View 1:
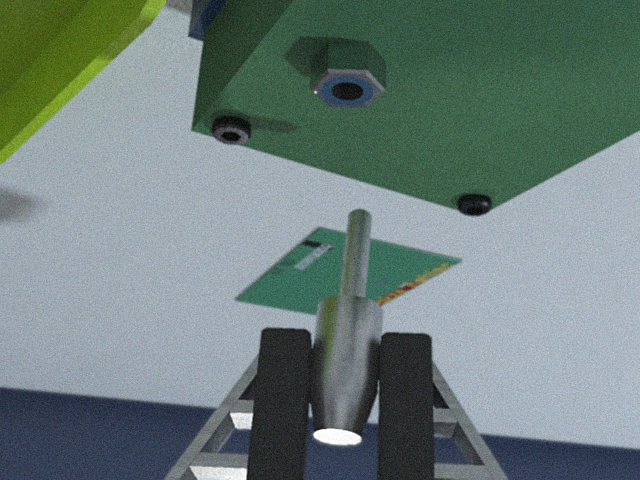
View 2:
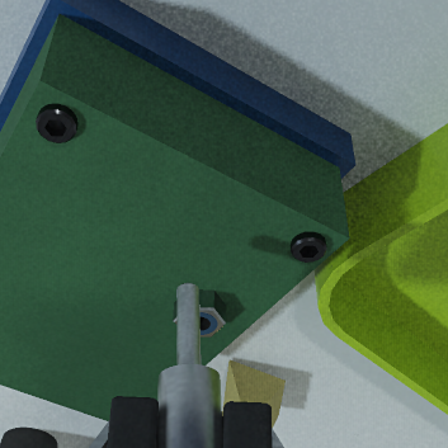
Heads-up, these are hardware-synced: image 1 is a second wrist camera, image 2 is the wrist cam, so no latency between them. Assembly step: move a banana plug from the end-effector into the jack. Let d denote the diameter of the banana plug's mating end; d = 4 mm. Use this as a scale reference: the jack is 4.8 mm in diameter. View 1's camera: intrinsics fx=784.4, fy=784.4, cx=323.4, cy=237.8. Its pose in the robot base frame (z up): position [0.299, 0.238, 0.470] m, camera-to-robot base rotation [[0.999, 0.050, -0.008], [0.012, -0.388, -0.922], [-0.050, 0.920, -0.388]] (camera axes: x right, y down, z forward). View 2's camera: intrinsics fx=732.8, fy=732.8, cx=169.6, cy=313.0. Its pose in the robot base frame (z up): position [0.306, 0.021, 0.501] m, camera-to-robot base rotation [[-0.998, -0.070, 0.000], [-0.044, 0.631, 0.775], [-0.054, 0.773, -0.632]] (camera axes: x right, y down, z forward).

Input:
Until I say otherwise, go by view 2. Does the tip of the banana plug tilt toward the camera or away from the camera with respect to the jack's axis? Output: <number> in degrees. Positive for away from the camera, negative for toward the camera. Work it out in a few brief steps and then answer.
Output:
If it were straight, the banana plug would be seen about 49° from end-on
It's seen about 57° from end-on
Its back end leans 57 - 49 = 8° away from the camera, so its tip points toward the camera
Answer: -8
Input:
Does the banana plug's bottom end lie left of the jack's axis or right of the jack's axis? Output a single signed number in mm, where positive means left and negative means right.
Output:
2.5
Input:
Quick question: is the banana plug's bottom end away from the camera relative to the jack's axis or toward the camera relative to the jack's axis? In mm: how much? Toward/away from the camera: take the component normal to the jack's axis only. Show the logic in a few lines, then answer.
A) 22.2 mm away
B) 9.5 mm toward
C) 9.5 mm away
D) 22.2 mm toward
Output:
View 2: tip at (187, 286), jack at (199, 323)
View 1: tip at (360, 213), jack at (347, 91)
Let g be the gap along the axis, d the offset away from view 2's camera, and s the offset to the right in view 2
s ≈ -2.5 mm
In view 2 it looks -6.5 mm out along the axis: 0.78 g + 0.62 d + 0.01 s = -6.5
In view 1 it looks 19.9 mm out along the axis: 0.83 g - 0.55 d + 0.01 s = 19.9
Solving: g = 9.3 mm, d = -22.2 mm
Answer: D
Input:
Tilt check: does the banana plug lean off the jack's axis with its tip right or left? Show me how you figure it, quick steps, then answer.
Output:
Tip at (187, 286)
30 mm back along its center line: (190, 447)
If it were straight, that would be at (180, 434)
The difference has a component of 10.7 px right
At about 6.47 px/mm, that's 10.7 / 6.47 = 1.7 mm
Its back end leans asin(1.7 / 30) = 3° that way, so its tip points left
Answer: left
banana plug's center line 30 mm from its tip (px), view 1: (343, 383)
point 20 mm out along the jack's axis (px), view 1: (341, 215)
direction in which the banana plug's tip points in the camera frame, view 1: [0.11, -0.85, 0.51]
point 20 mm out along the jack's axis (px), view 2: (196, 405)
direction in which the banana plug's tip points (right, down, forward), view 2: [0.00, -0.86, 0.52]
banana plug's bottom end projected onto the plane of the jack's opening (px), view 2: (189, 249)
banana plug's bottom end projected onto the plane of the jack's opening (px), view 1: (362, 163)
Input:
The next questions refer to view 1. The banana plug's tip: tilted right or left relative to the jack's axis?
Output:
right
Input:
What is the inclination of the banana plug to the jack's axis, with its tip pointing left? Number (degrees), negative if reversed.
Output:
-3
